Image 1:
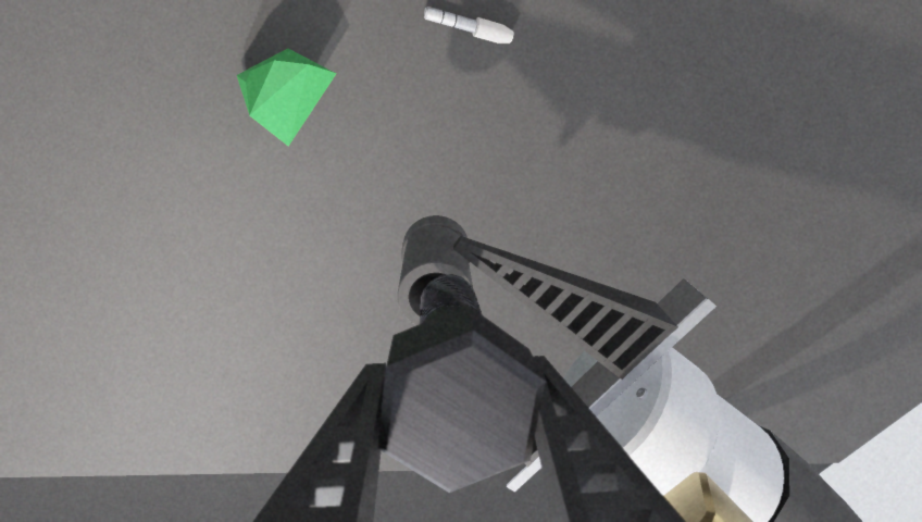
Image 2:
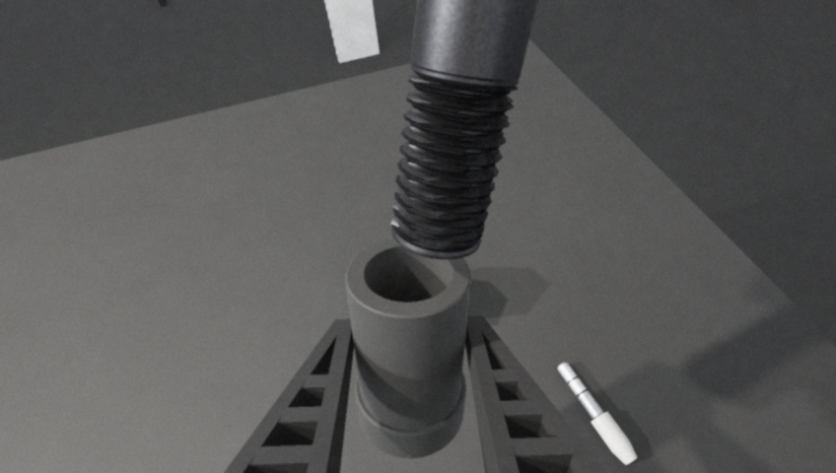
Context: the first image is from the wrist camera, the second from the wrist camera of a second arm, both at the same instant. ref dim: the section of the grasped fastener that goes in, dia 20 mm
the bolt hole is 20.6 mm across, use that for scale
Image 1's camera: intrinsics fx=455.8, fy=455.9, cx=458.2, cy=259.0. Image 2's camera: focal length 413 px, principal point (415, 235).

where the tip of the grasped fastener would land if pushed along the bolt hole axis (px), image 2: (434, 274)
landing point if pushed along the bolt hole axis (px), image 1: (448, 287)

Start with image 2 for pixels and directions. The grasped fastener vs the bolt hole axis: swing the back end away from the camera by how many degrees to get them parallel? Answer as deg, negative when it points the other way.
-6

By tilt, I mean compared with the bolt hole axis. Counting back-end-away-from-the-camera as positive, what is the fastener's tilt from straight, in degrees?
6 degrees
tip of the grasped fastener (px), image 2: (435, 236)
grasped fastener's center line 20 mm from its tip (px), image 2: (451, 146)

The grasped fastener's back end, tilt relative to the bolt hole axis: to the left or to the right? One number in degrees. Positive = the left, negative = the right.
-8

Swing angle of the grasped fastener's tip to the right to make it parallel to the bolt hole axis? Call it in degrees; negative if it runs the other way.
8
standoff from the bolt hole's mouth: 10 mm
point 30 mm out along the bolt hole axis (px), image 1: (435, 341)
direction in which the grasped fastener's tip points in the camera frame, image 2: [-0.13, 0.87, 0.48]
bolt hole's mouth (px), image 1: (435, 297)
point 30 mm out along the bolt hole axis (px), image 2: (405, 149)

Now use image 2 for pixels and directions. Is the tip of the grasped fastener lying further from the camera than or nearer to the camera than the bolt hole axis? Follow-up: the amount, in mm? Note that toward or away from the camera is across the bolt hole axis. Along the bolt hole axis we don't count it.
1 mm nearer
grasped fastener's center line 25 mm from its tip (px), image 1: (451, 326)
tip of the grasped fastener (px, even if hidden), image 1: (448, 300)
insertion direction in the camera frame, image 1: [-0.04, -0.39, 0.92]
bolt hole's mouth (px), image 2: (408, 271)

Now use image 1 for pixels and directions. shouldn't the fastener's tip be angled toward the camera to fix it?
yes

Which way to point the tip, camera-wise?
Toward the camera.

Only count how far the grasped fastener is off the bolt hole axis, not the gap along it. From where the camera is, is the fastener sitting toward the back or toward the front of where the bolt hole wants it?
front

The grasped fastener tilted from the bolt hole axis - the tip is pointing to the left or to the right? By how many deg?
1 deg left
